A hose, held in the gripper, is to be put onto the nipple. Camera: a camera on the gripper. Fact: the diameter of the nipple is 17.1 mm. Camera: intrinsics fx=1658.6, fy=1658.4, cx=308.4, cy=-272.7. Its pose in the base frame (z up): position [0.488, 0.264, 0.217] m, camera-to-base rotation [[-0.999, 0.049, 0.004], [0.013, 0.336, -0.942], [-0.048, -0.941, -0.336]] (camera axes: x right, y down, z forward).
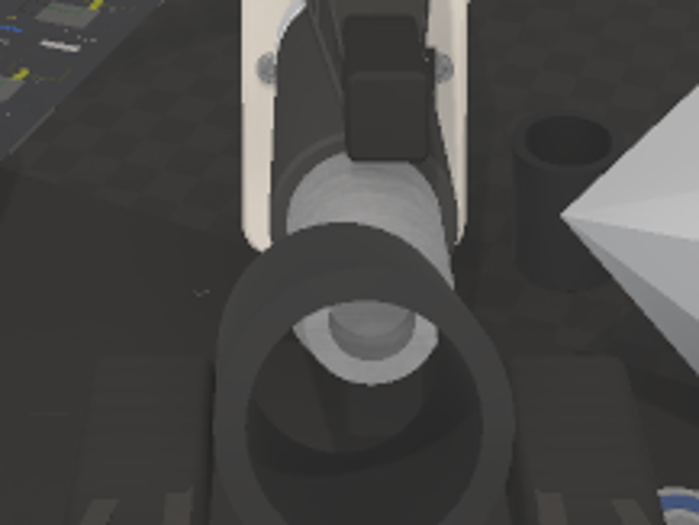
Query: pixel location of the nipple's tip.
(372, 320)
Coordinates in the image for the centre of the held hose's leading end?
(341, 349)
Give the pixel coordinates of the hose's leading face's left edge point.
(217, 359)
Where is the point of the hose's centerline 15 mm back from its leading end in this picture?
(352, 387)
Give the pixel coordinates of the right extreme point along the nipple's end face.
(440, 316)
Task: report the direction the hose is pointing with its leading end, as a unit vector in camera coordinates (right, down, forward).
[-0.04, 0.17, 0.98]
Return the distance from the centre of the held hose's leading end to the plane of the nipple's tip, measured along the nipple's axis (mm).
13
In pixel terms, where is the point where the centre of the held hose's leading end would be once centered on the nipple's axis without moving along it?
(377, 389)
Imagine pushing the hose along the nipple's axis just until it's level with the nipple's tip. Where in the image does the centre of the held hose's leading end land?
(338, 283)
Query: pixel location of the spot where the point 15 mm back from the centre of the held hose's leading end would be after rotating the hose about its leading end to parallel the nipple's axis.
(345, 443)
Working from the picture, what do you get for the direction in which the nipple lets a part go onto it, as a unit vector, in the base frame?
[0.00, -0.98, -0.21]
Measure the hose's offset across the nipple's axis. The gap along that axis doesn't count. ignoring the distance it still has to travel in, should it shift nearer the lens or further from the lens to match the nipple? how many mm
further from the lens, 4 mm
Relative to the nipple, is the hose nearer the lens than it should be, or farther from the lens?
Nearer
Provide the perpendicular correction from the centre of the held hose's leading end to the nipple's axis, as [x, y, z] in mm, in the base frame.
[-3.1, 0.8, -3.9]
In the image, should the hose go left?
No
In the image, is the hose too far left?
Yes
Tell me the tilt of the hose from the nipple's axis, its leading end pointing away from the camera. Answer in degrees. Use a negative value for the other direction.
17.1
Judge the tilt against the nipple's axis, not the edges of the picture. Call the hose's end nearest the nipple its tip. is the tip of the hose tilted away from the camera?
yes
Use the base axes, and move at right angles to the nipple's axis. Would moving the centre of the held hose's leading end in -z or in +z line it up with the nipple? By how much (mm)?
4 mm -z
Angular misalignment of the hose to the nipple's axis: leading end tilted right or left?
left
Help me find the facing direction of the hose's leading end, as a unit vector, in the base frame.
[0.06, -0.87, -0.49]
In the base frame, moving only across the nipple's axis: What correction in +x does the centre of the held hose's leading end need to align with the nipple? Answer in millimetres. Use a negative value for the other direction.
-3
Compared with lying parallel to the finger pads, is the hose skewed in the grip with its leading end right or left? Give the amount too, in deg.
2.3° left
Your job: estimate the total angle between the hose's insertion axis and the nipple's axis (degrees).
17.4
